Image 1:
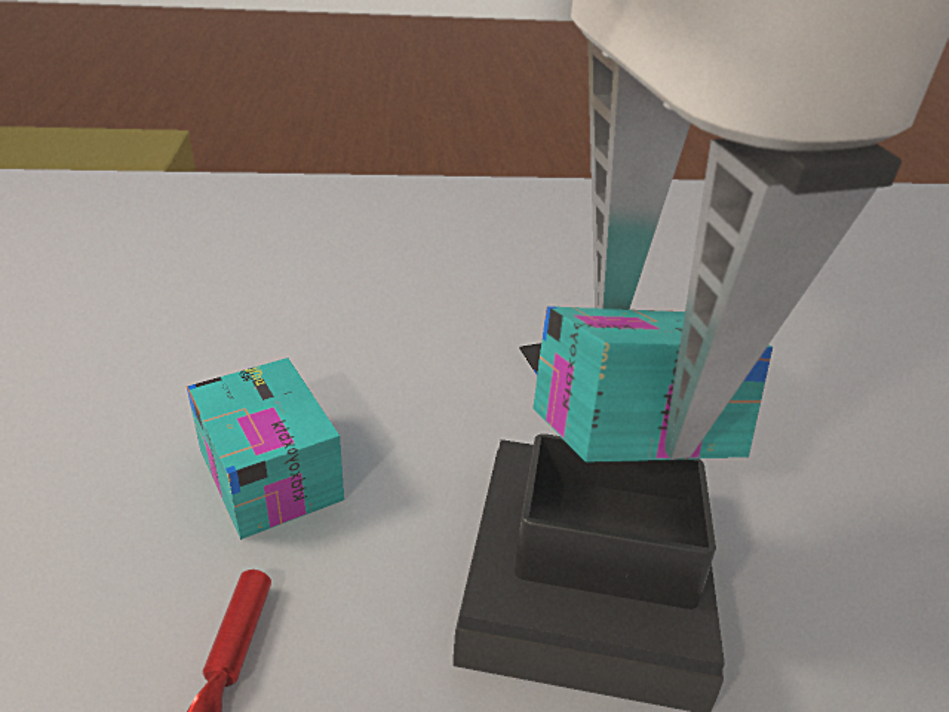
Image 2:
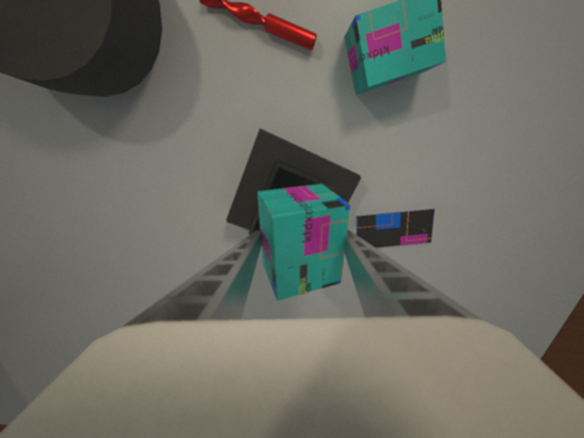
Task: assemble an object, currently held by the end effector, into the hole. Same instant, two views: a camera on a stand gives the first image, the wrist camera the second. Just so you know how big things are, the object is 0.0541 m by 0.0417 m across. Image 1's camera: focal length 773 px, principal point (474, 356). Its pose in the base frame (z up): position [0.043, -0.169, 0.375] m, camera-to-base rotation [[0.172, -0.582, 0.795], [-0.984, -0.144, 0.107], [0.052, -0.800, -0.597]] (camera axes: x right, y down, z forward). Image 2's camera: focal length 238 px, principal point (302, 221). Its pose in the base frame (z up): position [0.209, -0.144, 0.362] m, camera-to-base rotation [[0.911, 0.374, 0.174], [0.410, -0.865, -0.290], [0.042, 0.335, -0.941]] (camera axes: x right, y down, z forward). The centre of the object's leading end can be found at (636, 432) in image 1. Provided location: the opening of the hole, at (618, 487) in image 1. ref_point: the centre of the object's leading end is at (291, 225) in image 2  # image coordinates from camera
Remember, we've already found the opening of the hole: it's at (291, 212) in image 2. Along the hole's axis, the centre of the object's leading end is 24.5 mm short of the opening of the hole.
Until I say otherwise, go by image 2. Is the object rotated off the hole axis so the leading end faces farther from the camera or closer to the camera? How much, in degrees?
closer, 9°
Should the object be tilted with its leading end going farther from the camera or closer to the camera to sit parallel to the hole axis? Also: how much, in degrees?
farther, 9°
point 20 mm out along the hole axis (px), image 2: (293, 222)
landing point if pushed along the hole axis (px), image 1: (623, 491)
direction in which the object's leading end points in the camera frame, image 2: [-0.37, -0.44, 0.82]
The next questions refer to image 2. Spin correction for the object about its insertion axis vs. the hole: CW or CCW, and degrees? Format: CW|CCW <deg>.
CW 25
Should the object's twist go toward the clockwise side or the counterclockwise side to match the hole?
clockwise
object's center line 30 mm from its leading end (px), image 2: (308, 250)
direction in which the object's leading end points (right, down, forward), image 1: [-0.10, 0.96, 0.27]
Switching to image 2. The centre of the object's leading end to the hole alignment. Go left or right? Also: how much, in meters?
right, 0.0023 m
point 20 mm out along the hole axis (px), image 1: (628, 439)
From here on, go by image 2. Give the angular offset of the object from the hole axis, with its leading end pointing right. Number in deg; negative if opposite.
-13
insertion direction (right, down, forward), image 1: [-0.07, 0.85, 0.52]
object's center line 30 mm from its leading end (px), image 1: (652, 340)
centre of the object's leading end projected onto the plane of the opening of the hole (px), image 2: (288, 213)
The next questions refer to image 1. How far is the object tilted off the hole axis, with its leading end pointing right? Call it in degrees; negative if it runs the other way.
2
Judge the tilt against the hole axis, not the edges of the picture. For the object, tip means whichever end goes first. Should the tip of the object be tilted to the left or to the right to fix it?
The tip should be tilted to the left.
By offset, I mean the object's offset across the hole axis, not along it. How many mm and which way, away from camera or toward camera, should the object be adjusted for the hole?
1.5 mm away from the camera.
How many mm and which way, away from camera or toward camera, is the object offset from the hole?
1.5 mm toward the camera.
